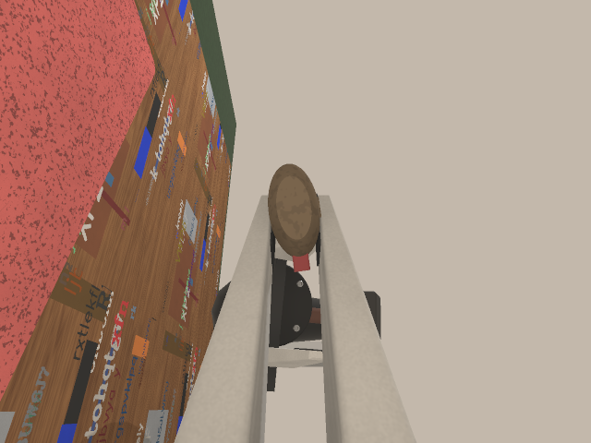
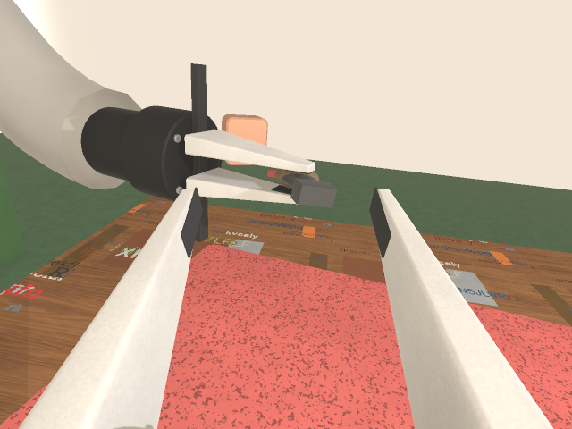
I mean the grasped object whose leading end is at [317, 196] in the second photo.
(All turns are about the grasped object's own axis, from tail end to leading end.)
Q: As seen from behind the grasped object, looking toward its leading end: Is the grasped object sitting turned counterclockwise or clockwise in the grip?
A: counterclockwise

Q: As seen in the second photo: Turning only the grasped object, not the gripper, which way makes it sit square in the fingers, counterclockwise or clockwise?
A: counterclockwise

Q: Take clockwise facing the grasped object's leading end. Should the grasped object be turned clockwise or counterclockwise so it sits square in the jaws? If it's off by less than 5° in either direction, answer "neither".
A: counterclockwise

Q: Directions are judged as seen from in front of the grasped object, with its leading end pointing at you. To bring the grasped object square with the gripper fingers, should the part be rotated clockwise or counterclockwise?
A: counterclockwise
